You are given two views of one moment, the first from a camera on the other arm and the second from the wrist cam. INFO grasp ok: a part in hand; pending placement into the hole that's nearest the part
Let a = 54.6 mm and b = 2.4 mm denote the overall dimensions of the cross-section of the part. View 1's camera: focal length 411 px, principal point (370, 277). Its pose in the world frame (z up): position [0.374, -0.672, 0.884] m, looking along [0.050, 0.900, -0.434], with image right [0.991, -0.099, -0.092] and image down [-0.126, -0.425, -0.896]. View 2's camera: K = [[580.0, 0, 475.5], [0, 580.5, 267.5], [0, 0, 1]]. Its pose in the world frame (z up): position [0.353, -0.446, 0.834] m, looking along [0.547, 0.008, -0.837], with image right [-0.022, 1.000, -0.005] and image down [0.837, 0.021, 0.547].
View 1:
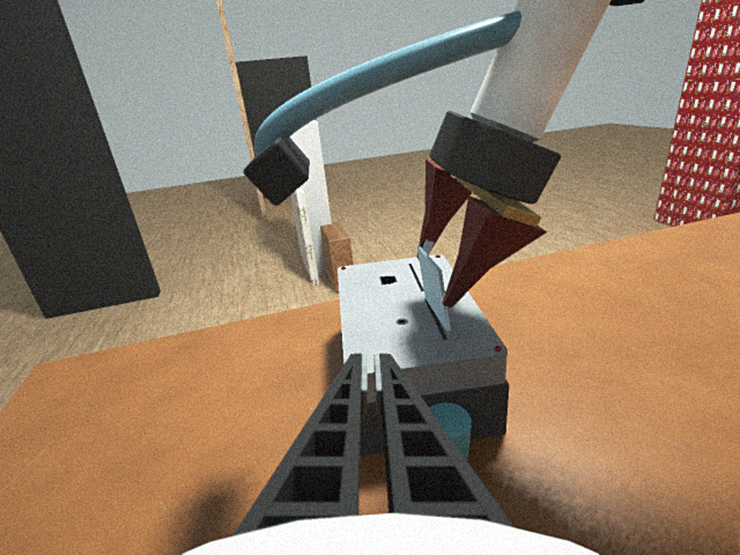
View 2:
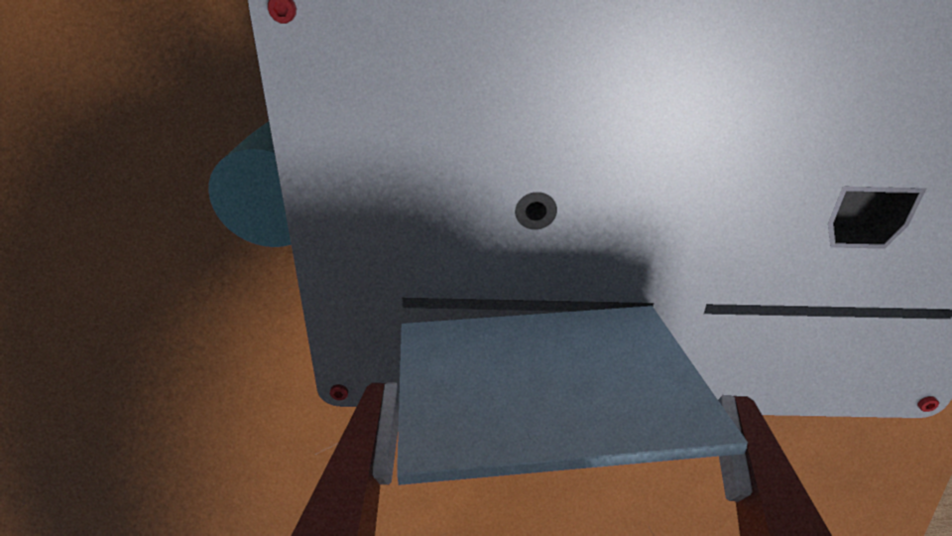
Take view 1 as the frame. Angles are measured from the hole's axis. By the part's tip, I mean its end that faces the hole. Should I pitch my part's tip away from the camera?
Yes.
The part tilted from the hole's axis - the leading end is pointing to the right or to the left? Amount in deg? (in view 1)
right, 6.6 degrees
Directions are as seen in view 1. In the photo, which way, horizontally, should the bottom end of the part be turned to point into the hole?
Left
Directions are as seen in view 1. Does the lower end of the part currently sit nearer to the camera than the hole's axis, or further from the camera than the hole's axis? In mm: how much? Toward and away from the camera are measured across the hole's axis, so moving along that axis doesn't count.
further, 0.4 mm
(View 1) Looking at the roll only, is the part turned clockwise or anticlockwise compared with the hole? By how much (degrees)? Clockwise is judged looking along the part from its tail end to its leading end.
anticlockwise, 2.2 degrees
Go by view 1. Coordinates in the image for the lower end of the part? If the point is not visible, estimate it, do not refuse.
(436, 313)
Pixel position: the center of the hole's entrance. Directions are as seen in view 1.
(435, 317)
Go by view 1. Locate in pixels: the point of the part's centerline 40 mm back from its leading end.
(428, 258)
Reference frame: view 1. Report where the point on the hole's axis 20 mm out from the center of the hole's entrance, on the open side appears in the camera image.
(434, 291)
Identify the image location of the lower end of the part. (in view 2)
(528, 318)
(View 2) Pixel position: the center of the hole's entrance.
(527, 305)
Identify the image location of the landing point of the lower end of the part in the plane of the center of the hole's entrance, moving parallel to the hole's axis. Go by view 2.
(527, 310)
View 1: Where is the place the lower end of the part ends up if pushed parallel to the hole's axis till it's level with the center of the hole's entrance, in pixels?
(437, 316)
